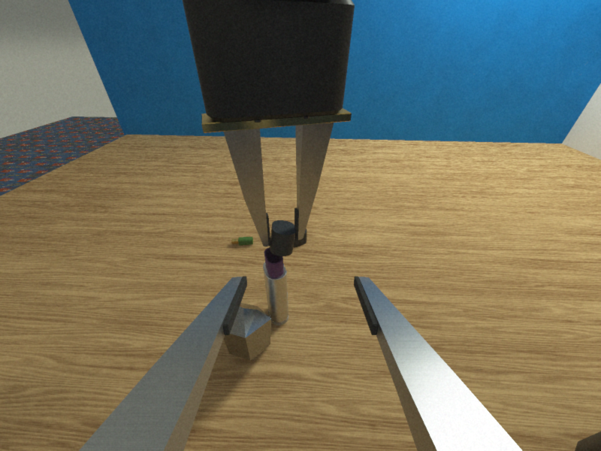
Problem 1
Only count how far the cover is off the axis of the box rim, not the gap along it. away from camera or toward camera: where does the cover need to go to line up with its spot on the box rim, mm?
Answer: toward camera, 6 mm

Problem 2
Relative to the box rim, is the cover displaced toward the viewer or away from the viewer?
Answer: Away from the viewer

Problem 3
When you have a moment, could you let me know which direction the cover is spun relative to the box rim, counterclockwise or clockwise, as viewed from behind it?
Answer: Clockwise

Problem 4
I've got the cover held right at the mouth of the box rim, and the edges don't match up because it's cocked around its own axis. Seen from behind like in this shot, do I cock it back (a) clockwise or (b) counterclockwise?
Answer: b

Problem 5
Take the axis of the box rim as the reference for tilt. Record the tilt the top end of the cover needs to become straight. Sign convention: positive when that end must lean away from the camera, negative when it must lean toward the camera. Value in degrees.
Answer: -11°

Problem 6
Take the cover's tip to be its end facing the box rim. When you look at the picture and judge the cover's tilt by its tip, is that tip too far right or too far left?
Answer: The tip is too far left.

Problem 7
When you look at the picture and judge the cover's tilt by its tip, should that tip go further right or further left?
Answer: The tip should go further right.

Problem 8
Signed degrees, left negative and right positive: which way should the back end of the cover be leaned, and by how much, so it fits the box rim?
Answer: -10°

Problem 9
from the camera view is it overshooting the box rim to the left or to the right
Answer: to the right

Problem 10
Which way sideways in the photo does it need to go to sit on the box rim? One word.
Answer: left

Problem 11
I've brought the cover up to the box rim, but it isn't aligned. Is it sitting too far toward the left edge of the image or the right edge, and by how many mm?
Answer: The right edge, 8 mm

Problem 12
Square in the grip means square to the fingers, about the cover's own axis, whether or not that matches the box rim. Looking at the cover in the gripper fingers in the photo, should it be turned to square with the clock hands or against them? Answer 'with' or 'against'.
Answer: against

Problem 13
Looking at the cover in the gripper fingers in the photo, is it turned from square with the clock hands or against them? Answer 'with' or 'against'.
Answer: with
